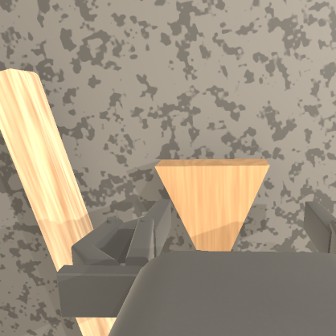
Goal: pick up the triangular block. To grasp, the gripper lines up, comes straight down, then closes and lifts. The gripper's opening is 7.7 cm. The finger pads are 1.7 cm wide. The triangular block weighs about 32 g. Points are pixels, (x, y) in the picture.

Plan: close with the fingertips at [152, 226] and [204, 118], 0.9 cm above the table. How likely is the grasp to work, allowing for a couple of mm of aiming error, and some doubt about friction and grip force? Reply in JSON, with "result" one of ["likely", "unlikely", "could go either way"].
{"result": "could go either way"}
